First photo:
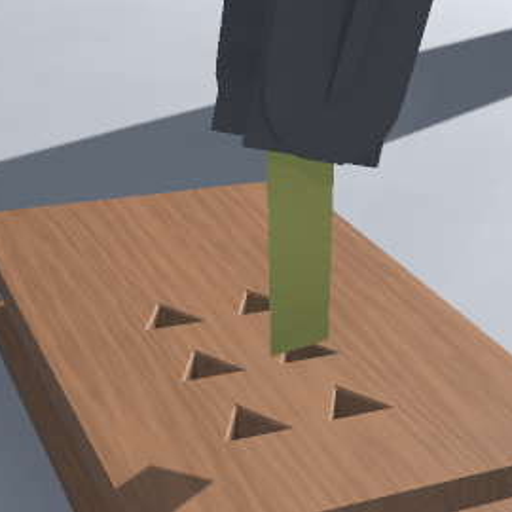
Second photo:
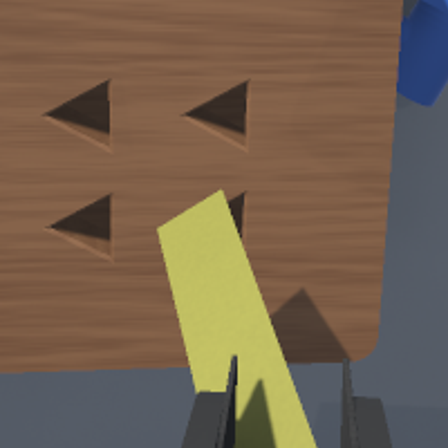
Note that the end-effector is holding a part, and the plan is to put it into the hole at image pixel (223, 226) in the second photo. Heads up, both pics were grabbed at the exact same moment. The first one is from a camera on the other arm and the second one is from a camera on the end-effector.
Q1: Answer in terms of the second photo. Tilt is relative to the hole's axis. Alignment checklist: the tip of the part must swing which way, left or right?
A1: right
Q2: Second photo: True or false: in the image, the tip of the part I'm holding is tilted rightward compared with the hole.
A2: False
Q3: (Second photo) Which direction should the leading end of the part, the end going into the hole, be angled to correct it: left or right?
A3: right
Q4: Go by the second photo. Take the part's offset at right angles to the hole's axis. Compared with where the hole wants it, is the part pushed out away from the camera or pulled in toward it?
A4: Pulled in
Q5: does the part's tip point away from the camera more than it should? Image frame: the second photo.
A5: no
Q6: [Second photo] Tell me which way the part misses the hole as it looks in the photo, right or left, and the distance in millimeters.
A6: Left, 3.9 millimeters
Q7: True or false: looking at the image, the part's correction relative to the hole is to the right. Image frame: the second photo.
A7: True
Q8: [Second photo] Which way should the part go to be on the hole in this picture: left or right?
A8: right
